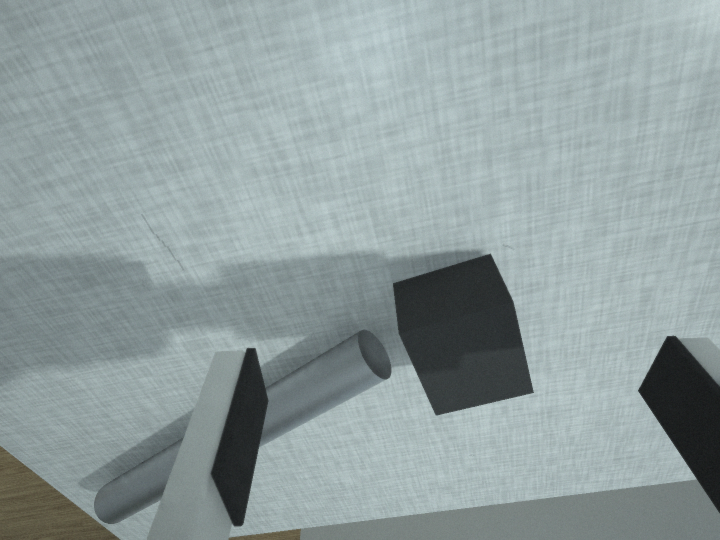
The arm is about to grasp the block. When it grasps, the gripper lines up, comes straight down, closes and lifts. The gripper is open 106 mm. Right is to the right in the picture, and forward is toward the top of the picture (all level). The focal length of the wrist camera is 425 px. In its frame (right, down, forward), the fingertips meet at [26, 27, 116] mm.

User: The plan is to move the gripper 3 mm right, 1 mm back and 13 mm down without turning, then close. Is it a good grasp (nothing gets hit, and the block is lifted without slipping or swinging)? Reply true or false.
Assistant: false
